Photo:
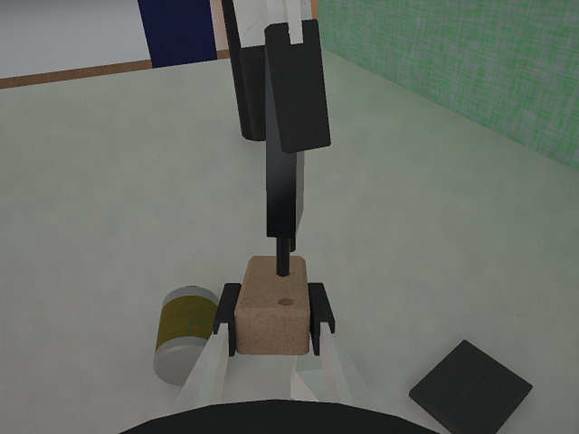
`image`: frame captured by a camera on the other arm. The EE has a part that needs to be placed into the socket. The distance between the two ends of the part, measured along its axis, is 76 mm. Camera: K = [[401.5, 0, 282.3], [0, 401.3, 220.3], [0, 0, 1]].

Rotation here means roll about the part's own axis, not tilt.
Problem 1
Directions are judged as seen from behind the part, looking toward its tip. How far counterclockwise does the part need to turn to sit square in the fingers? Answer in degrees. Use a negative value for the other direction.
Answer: 22
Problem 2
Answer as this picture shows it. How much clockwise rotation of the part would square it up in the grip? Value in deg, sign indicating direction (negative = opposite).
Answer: -22
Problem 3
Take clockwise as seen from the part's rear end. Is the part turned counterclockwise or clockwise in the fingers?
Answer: clockwise
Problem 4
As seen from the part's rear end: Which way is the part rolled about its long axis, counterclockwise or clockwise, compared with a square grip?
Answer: clockwise
